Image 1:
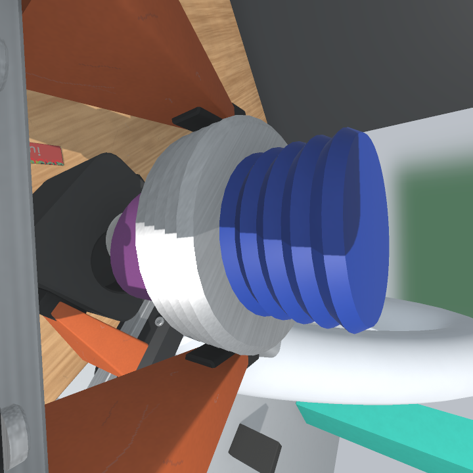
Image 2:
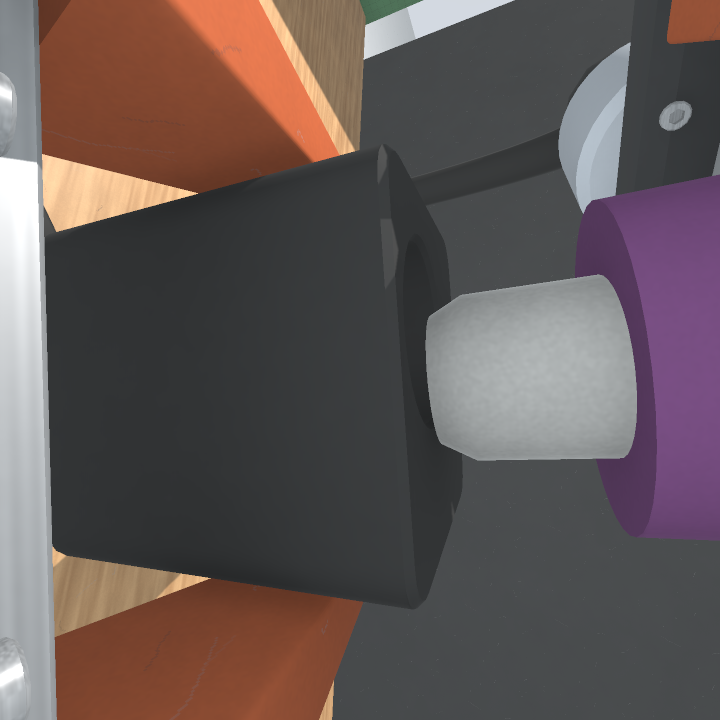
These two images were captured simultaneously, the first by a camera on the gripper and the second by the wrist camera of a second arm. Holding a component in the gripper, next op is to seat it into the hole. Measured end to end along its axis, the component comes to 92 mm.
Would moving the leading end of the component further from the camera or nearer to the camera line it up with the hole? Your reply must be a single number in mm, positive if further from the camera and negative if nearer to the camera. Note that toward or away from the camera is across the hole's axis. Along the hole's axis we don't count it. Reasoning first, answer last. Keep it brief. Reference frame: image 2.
Image 2: leading end at (437, 379), hole at (427, 332)
Image 1: leading end at (130, 240), hole at (126, 259)
Let g be the gap along the axis, d the offset away from image 2's camera, and s the offset downward in image 2
s ≈ 7.3 mm
In image 2 it looks 1.0 mm out along the axis: 0.98 g + 0.18 d - 0.01 s = 1.0
In image 1 it looks 1.1 mm out along the axis: 0.5 g - 0.75 d + 0.44 s = 1.1
Solving: g = 0.5 mm, d = 3.2 mm
Final answer: -3.2
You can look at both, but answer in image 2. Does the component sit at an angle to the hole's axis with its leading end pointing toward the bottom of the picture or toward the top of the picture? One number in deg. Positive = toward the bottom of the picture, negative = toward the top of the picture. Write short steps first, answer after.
Leading end at (437, 379)
30 mm back along its center line: (667, 360)
If it were straight, that would be at (670, 367)
The difference has a component of 7.0 px toward the top of the picture
At about 7.67 px/mm, that's 7.0 / 7.67 = 0.9 mm
Its back end leans asin(0.9 / 30) = 2° that way, so its leading end points toward the bottom of the picture
Final answer: 2
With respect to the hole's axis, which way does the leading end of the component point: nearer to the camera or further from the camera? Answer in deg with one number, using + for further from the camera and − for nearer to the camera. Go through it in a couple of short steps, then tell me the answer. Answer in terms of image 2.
If it were straight, the component would be seen about 81° from end-on
It's seen about 82° from end-on
Its back end leans 82 - 81 = 1° further from the camera, so its leading end points nearer to the camera
Final answer: -1
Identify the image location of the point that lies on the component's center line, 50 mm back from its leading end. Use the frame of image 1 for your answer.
(216, 236)
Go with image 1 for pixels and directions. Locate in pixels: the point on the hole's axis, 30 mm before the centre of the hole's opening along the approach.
(173, 259)
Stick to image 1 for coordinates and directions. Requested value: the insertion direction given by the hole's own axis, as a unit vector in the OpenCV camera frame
[-0.80, 0.04, 0.60]
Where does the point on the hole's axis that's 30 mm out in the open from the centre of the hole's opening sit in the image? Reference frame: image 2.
(670, 309)
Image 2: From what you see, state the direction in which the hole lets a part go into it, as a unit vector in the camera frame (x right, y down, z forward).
[-0.94, 0.07, 0.35]
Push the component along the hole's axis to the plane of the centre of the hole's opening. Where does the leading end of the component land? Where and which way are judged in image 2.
(434, 379)
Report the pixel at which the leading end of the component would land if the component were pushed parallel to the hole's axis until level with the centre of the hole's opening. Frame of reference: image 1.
(129, 240)
